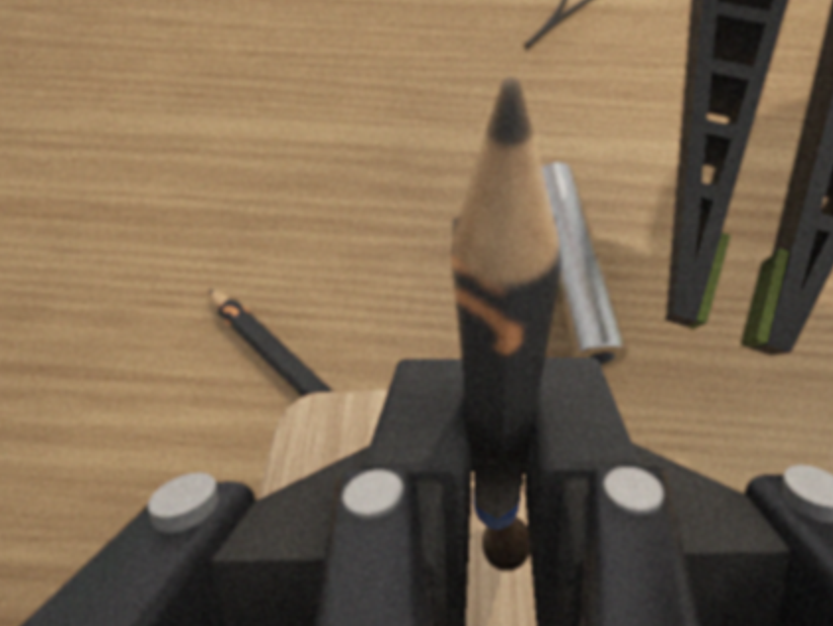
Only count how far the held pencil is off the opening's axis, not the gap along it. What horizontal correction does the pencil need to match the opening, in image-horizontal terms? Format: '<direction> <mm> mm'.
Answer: right 2 mm
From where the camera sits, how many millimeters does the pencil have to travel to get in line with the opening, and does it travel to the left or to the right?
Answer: 2 mm, to the right
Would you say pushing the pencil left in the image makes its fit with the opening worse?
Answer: Yes
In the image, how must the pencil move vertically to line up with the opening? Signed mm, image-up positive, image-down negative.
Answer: -5 mm
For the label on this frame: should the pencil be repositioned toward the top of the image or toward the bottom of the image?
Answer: Bottom
